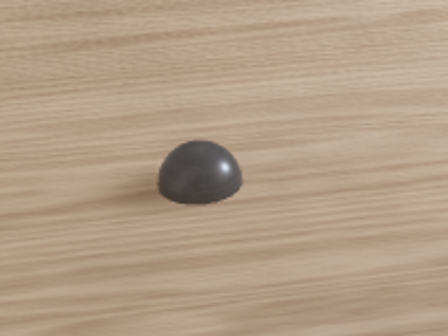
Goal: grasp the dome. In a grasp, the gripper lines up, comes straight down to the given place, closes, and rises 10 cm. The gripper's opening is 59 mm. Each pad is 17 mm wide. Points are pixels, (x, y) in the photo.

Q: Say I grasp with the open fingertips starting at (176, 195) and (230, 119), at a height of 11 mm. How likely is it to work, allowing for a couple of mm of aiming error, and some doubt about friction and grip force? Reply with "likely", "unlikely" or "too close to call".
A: unlikely
